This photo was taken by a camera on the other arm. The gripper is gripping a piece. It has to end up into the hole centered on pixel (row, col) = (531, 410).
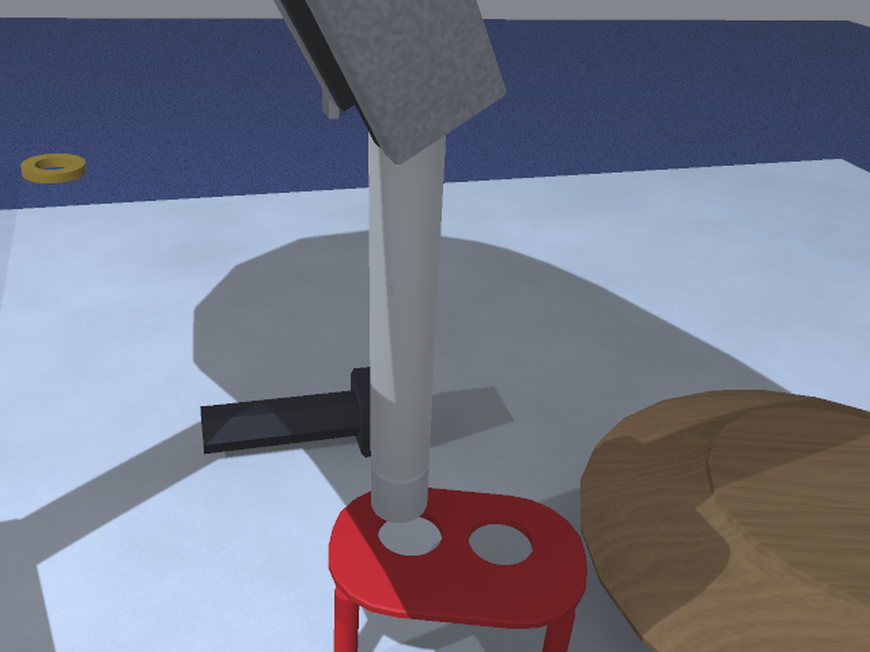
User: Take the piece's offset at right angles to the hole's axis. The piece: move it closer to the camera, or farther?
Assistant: Closer

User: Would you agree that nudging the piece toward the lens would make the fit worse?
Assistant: No

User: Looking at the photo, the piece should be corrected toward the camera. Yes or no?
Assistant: Yes

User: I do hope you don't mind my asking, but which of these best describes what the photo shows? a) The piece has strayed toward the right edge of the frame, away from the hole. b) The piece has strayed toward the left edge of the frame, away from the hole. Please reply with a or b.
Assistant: b

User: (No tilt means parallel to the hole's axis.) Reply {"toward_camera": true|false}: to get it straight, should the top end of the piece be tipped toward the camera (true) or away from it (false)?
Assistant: {"toward_camera": false}

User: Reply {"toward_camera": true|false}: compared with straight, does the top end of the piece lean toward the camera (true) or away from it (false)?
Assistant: {"toward_camera": true}

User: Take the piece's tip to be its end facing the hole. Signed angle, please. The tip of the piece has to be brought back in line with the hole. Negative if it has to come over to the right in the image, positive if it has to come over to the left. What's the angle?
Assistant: 2°
